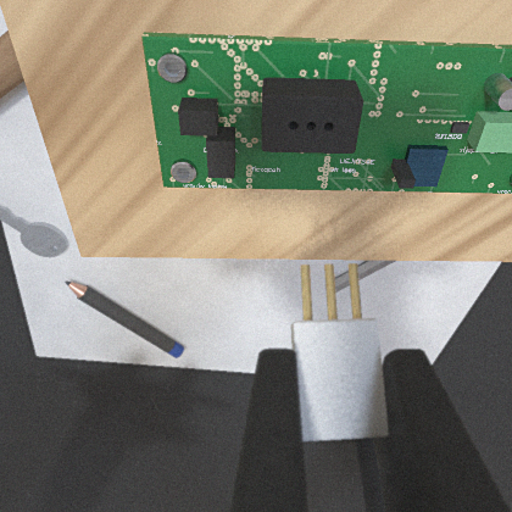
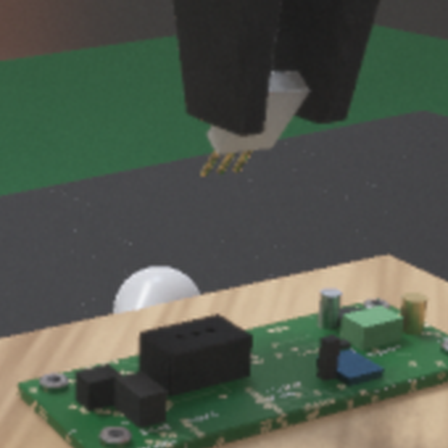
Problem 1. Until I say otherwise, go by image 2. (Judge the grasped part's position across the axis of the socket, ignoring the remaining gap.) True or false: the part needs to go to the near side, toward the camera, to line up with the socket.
False
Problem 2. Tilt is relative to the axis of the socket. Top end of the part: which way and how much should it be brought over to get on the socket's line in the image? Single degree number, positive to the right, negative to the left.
-21°
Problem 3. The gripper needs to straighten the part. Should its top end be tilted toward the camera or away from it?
away
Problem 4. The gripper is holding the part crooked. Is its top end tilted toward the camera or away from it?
toward
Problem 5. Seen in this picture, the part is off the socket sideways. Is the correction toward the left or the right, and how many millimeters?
Toward the left, 2.8 mm
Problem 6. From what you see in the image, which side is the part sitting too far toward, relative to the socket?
The right
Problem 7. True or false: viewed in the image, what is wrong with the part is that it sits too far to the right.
True
